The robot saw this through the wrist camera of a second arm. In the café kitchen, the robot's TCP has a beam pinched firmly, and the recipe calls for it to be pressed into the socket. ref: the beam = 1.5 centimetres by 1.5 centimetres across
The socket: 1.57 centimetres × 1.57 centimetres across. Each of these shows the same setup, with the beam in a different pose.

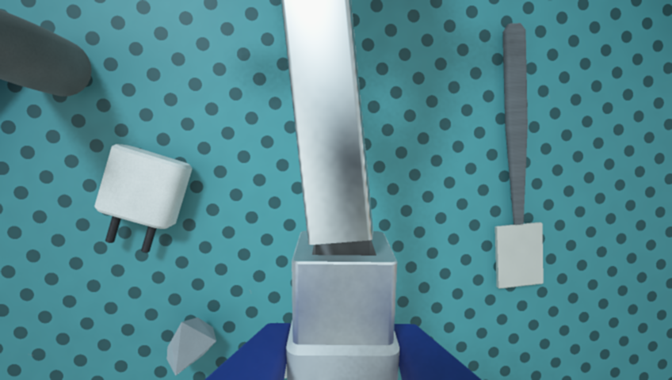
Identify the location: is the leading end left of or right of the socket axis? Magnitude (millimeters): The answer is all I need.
0.2 mm left
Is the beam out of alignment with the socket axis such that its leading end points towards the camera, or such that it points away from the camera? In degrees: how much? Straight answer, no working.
6° towards
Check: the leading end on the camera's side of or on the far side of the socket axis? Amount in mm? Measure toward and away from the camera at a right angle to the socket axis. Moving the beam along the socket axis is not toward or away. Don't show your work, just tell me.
5.2 mm to the camera's side
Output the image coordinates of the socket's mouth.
(343, 244)
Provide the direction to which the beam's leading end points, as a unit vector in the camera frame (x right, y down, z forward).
[0.10, 0.99, 0.08]

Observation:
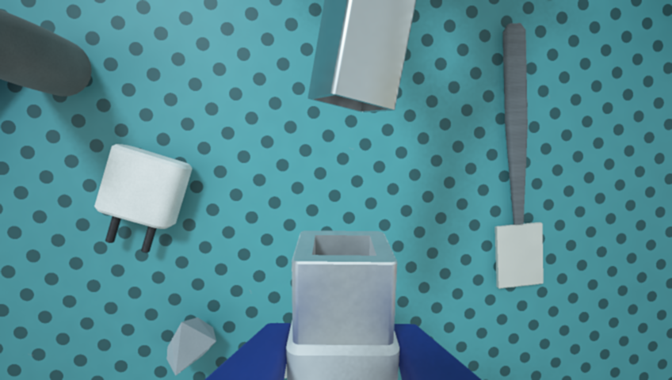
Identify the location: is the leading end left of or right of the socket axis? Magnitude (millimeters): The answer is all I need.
0.9 mm right
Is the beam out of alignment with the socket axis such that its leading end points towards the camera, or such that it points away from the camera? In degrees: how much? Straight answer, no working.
5° towards
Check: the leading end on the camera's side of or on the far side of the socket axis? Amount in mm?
9.5 mm to the camera's side
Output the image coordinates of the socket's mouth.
(343, 244)
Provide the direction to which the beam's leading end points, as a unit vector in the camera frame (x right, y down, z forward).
[-0.18, 0.98, 0.10]

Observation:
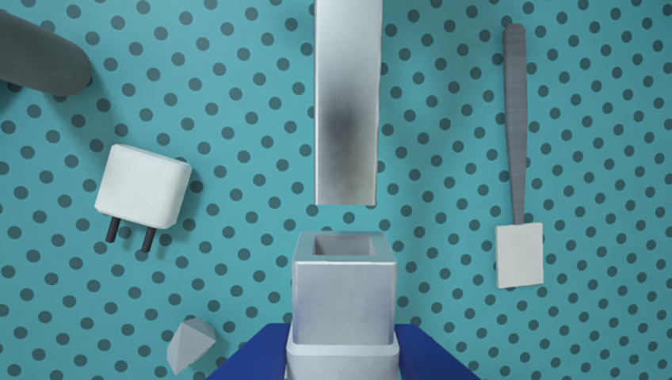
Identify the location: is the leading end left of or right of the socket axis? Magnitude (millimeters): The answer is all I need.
0.0 mm
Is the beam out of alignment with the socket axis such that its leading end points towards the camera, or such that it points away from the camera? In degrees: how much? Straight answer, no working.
0°
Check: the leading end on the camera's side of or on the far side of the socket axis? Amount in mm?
0.0 mm
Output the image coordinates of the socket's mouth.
(343, 244)
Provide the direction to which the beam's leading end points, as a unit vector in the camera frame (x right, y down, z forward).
[-0.01, 0.98, 0.18]

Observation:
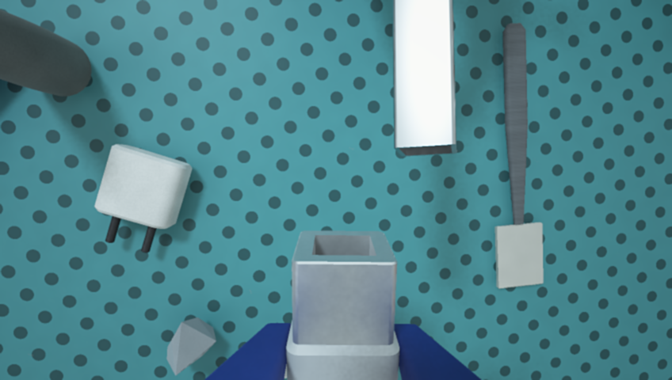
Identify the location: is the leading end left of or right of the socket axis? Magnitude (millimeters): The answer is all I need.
20.8 mm right
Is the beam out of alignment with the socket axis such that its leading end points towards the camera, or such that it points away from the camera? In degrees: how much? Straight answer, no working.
14° towards
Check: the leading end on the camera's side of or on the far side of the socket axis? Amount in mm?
7.7 mm to the far side
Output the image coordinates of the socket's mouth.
(343, 244)
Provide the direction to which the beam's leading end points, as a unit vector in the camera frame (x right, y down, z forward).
[0.00, 1.00, -0.06]
